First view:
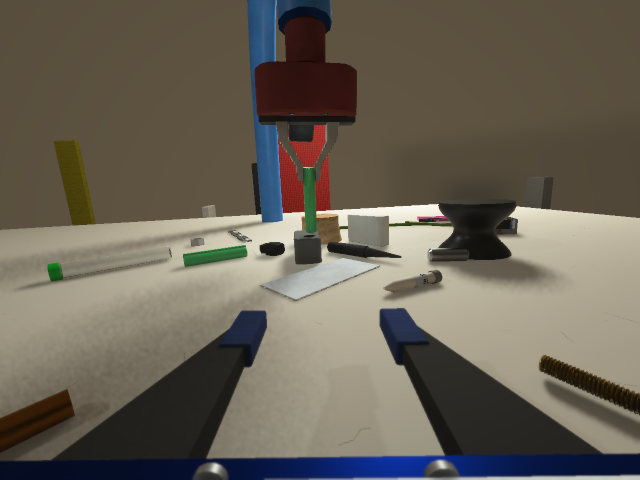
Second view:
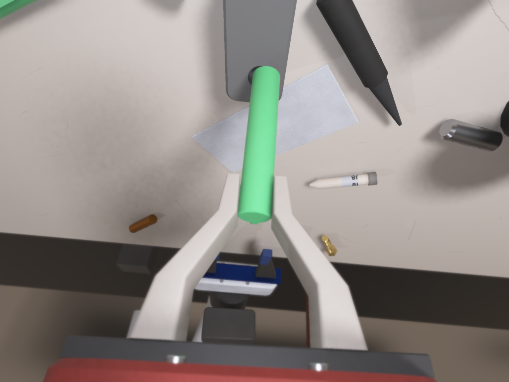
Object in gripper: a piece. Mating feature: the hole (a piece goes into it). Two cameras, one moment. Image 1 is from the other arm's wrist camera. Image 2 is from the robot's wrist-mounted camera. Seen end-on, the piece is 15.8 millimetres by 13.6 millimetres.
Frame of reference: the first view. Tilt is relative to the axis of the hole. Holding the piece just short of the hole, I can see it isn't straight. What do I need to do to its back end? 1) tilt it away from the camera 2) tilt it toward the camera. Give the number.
1

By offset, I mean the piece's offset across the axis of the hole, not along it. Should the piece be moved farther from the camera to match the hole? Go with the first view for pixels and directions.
No

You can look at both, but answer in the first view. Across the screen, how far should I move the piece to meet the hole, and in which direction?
2.4 mm to the left

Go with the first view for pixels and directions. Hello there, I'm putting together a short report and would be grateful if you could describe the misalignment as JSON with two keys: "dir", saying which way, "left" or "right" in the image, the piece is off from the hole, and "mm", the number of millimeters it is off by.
{"dir": "right", "mm": 2.4}
